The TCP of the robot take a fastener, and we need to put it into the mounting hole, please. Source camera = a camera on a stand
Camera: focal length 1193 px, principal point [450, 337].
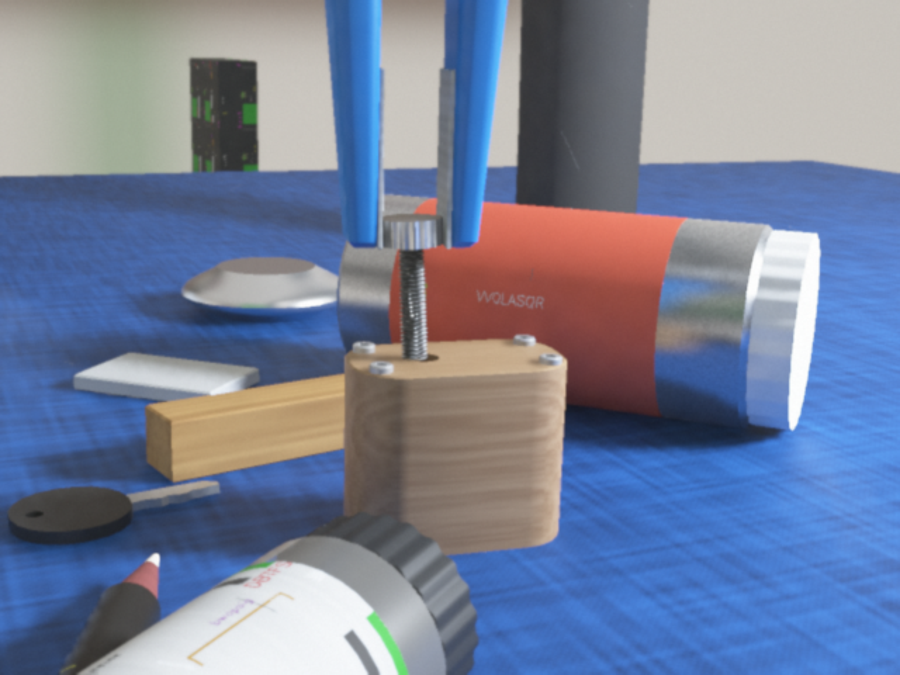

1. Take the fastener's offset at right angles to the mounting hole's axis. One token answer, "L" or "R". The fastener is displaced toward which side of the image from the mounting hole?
L
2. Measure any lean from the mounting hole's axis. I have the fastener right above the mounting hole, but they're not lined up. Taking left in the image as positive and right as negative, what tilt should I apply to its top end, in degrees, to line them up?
-3°
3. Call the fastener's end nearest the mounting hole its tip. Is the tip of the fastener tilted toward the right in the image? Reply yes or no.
yes
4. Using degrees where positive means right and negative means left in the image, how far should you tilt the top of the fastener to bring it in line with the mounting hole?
3°
